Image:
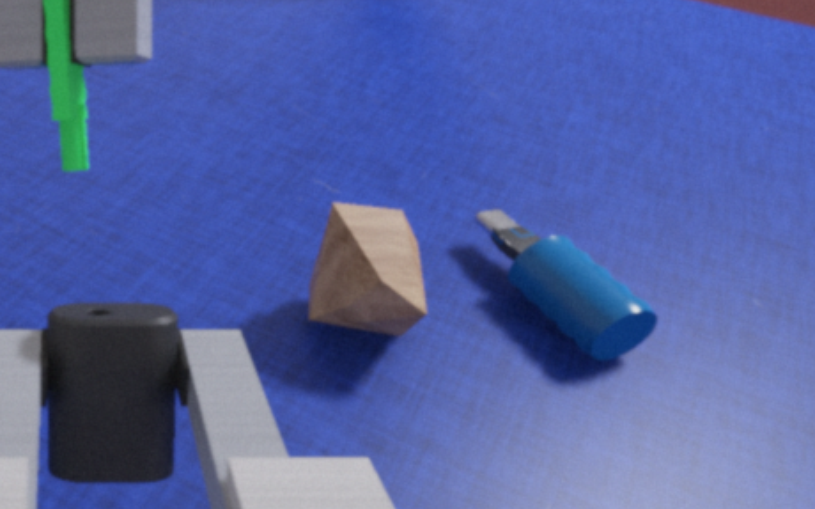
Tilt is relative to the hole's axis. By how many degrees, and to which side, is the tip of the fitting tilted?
4° to the right
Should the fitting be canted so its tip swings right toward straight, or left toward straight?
Left
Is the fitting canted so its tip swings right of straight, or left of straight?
Right
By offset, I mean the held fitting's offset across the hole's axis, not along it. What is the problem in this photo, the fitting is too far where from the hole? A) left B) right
A
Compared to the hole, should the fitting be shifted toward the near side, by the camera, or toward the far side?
Toward the near side, 6.0 mm.
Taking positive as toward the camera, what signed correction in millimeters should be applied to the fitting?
+6.0 mm
